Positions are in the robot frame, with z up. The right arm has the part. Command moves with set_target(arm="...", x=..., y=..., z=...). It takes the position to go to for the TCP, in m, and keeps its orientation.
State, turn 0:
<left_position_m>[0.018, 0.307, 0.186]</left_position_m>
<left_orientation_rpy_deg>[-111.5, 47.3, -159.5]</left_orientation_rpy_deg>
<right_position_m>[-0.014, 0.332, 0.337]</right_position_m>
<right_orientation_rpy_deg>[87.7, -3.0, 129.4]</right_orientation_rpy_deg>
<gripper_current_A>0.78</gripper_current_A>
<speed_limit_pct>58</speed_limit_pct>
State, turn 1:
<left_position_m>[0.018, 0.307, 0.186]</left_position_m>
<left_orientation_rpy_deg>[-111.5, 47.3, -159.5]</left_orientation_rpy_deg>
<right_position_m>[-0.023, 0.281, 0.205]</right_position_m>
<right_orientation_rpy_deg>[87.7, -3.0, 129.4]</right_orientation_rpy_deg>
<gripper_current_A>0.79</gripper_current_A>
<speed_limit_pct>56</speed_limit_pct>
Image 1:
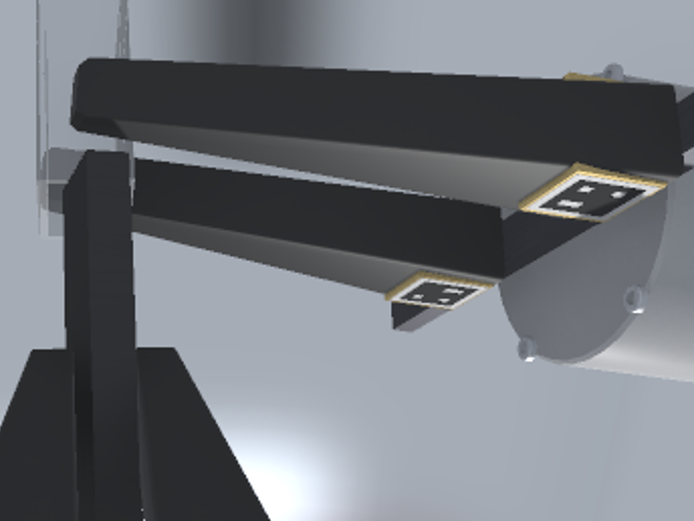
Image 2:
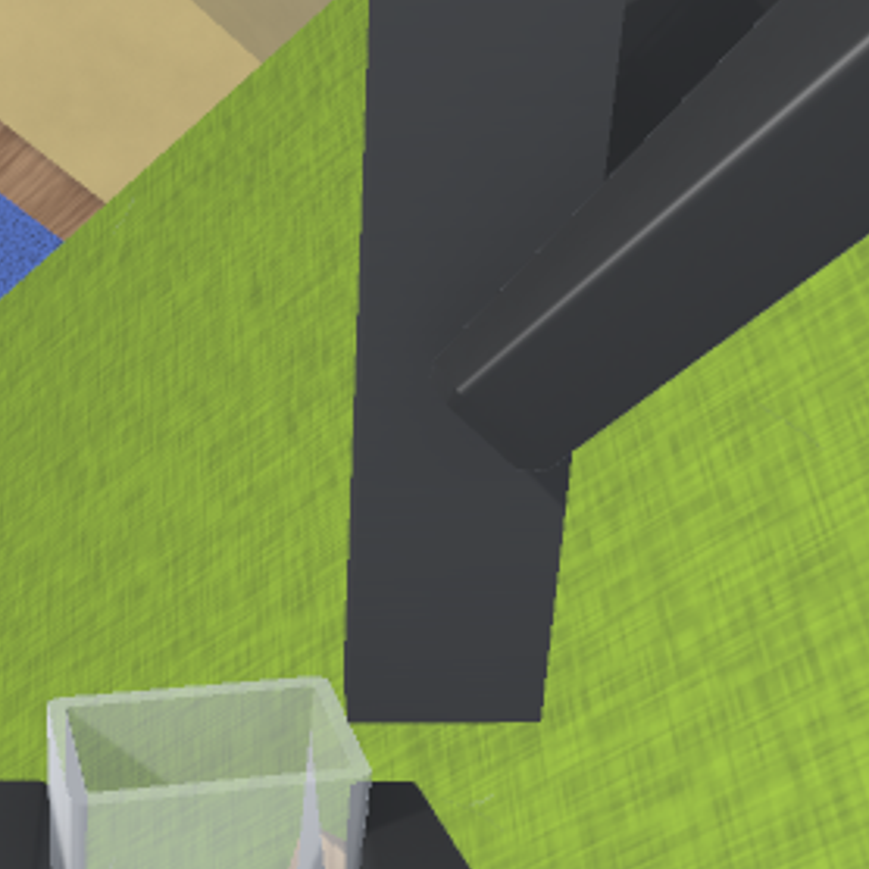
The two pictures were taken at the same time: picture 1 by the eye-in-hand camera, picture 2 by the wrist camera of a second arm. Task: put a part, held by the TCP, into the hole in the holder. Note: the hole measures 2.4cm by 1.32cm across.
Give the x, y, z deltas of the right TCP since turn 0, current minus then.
[-0.009, -0.051, -0.132]
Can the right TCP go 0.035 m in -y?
set_target(arm="right", x=-0.023, y=0.246, z=0.205)
